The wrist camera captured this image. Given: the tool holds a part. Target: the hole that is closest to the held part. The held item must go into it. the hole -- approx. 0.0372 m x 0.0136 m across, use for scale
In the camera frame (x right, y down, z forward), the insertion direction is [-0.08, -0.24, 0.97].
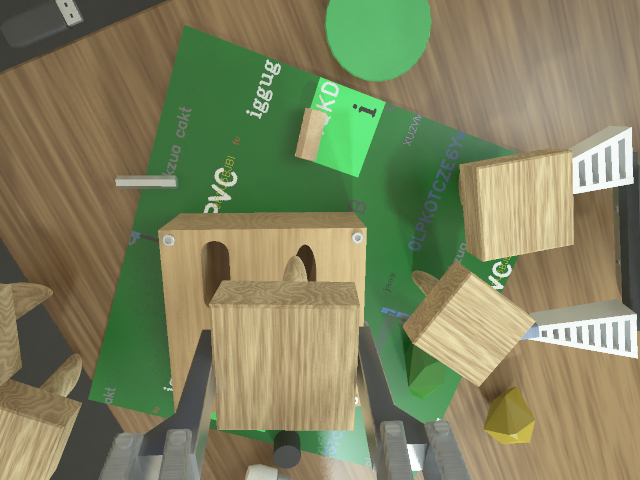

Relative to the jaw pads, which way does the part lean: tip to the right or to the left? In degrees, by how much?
4° right
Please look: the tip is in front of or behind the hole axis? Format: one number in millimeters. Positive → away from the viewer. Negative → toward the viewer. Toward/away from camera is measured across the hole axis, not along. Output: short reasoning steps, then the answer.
Tip at [295, 288], hole at [305, 275]
Gap along the axis ≈ 25.3 mm
Pushed straight in, it lands at [294, 273]
Its miss has a component of 2.8 px toward the viewer
Scale that way ≈ 1.61 px/mm
Offset = 2.8 / 1.61 = 1.7 mm
Final answer: -1.7
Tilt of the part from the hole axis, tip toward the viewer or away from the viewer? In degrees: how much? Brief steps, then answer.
If it were straight, the part would be seen about 21° from end-on
It's seen about 23° from end-on
Its back end leans 23 - 21 = 2° away from the viewer, so its tip points toward the viewer
Final answer: 2° toward
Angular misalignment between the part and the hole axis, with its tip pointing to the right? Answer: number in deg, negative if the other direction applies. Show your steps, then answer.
Tip at [295, 288]
50 mm back along its center line: [289, 335]
If it were straight, that would be at [297, 331]
The difference has a component of 8.5 px to the left
At about 2.41 px/mm, that's 8.5 / 2.41 = 3.5 mm
Its back end leans asin(3.5 / 50) = 4° that way, so its tip points to the right
Final answer: 4
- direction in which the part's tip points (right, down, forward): [-0.01, -0.28, 0.96]
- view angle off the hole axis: 19°
